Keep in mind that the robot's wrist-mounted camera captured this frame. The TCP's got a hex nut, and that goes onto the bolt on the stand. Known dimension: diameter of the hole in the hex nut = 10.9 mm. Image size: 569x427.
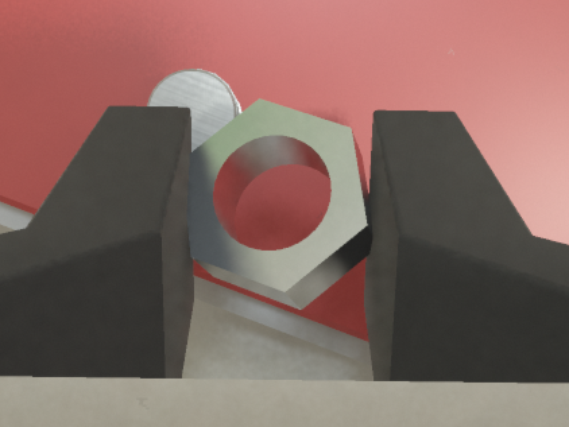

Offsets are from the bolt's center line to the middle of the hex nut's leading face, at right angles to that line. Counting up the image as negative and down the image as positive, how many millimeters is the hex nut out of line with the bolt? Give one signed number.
+10.7 mm

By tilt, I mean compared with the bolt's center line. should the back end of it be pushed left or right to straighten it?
right

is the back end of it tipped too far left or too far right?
left

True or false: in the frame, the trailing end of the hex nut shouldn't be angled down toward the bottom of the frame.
False

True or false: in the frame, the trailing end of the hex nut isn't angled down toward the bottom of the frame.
True

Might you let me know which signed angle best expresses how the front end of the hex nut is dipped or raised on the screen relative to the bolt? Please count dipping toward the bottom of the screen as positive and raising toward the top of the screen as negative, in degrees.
+17°

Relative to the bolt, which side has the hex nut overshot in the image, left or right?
Right

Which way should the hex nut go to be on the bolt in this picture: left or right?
left

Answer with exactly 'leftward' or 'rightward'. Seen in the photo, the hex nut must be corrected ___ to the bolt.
leftward
